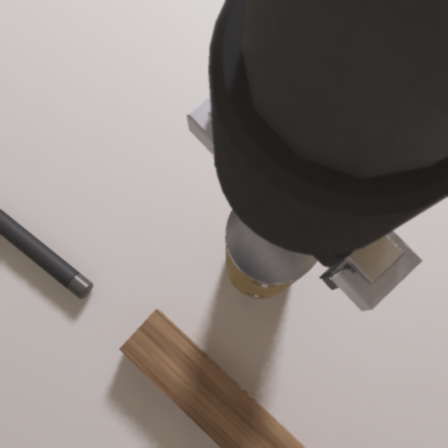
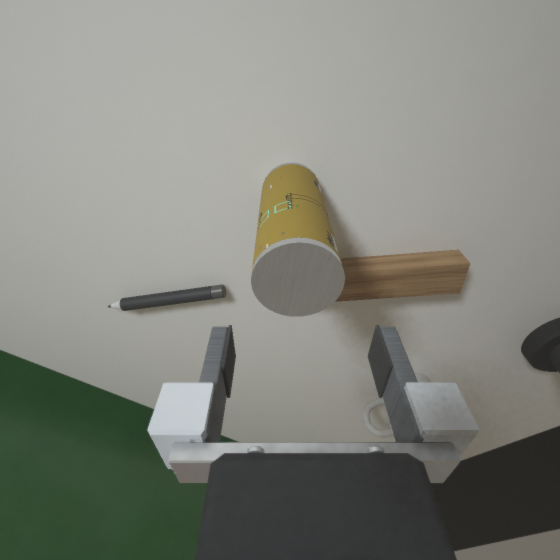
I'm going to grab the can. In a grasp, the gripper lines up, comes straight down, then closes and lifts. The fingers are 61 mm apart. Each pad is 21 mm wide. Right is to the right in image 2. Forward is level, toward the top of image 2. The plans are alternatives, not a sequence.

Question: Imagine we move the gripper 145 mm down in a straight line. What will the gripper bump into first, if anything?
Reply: The can

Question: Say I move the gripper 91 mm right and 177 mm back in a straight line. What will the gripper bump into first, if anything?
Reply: Nothing

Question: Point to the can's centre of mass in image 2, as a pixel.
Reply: (293, 227)
